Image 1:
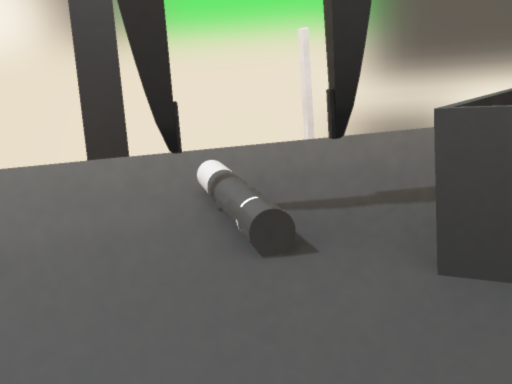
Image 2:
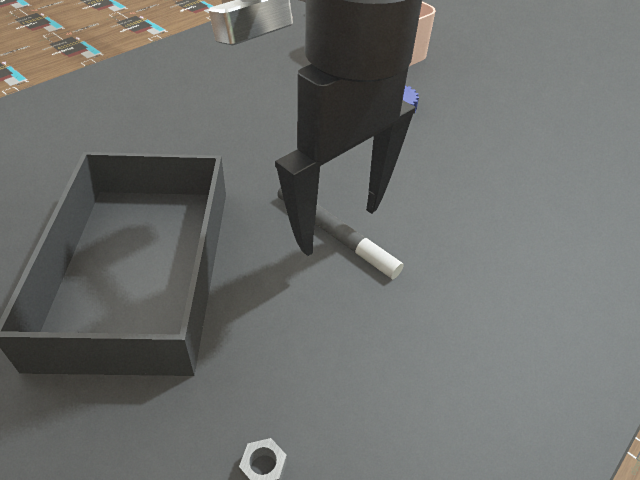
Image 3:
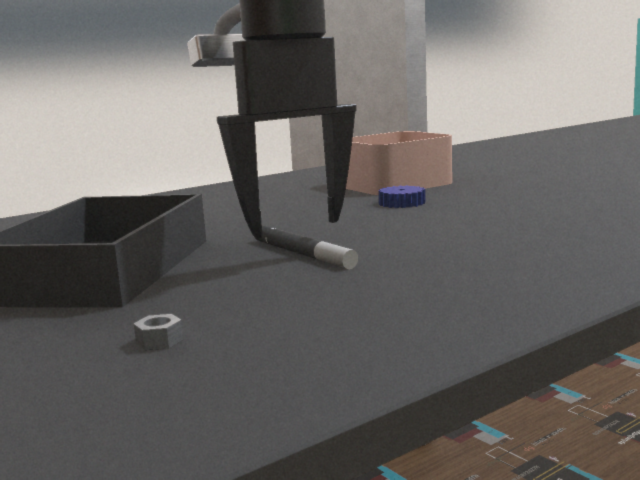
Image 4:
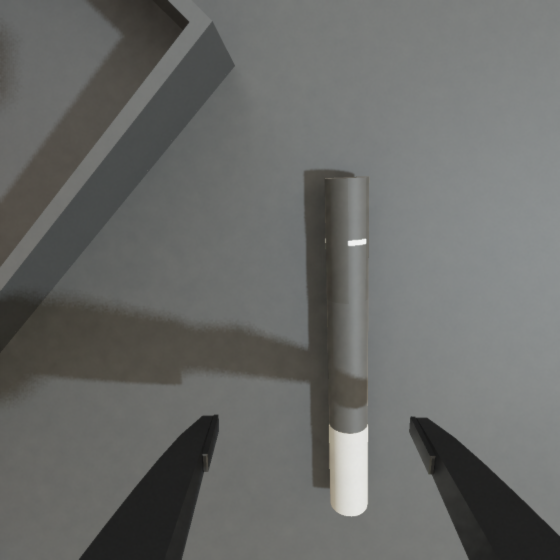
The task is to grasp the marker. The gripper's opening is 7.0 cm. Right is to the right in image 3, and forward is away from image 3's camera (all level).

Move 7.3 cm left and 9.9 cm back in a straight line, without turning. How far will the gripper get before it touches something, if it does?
All the way
